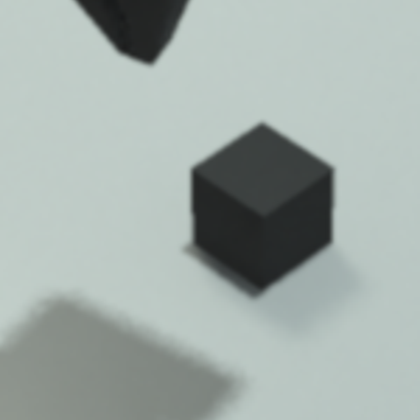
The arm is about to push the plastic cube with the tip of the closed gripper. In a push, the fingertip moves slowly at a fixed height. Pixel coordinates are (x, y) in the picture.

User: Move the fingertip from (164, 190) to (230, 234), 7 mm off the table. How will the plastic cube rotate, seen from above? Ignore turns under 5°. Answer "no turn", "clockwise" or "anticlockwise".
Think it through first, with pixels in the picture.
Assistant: In the picture, it goes mostly right.
The center of mass is at (262, 205). Projected to the push's height, it's at (262, 228).
The push's line passes below the center of mass.
Pushing right, below the center of mass, turns it counterclockwise.
Answer: anticlockwise
